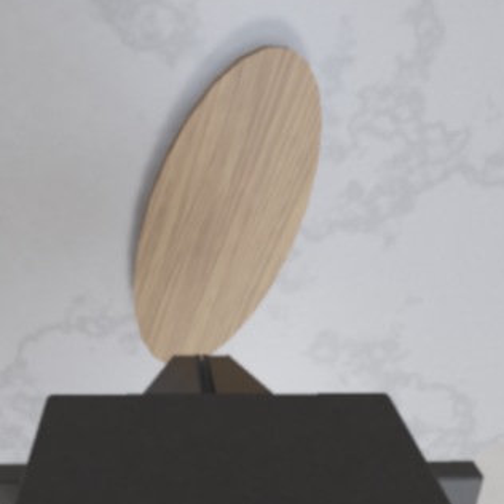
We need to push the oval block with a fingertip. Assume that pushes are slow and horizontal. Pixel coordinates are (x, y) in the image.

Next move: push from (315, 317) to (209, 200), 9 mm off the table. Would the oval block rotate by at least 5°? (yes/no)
no
